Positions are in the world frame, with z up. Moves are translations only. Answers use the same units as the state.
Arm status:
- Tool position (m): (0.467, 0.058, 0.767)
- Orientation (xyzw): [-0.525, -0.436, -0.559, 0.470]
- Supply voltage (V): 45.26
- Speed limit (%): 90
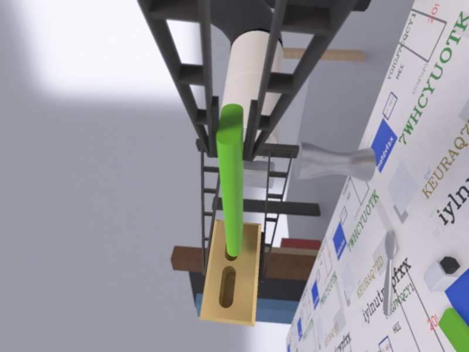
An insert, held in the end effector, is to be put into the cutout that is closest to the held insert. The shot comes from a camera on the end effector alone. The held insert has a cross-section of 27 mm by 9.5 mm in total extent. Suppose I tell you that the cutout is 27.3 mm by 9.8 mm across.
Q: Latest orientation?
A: [-0.525, -0.436, -0.559, 0.470]
